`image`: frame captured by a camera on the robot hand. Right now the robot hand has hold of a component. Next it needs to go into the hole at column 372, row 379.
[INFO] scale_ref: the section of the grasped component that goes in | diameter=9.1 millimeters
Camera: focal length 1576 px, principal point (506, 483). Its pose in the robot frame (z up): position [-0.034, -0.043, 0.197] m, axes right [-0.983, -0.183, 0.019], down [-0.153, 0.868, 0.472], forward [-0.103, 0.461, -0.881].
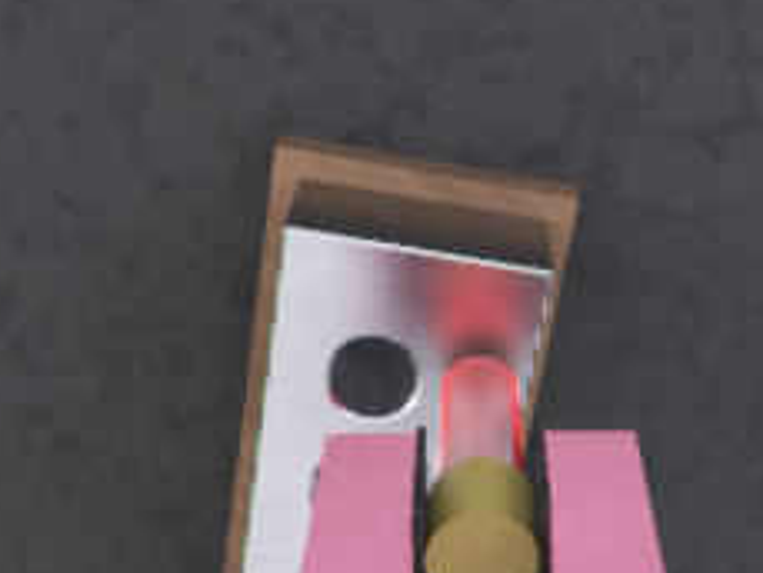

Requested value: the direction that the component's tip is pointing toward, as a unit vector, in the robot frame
[0.00, 0.00, -1.00]
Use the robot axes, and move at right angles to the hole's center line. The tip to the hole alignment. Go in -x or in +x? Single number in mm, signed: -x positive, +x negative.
-12.5
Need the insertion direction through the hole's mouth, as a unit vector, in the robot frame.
[0.00, 0.00, -1.00]
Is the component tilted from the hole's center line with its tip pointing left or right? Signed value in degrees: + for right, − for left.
0
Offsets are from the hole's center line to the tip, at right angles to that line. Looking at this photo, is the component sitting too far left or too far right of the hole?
It's sitting too far right.
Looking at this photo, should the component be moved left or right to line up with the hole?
It should be moved left.
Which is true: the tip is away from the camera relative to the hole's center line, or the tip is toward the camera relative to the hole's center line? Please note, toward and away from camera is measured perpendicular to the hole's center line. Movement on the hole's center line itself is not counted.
Toward
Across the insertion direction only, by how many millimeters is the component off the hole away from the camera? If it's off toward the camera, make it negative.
-1.4 mm
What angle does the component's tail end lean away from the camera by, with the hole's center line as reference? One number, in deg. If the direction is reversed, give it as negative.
0
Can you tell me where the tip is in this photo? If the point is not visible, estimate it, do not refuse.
(480, 387)
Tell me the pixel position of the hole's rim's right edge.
(417, 382)
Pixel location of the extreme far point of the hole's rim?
(371, 419)
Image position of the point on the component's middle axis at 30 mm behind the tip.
(481, 511)
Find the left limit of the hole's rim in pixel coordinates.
(328, 376)
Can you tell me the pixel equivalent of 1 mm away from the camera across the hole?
7.6
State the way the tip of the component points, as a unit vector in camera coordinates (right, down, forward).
[-0.02, -0.47, 0.88]
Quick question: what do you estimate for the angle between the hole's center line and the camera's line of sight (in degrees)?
25°
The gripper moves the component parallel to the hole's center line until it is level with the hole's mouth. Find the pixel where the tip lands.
(479, 375)
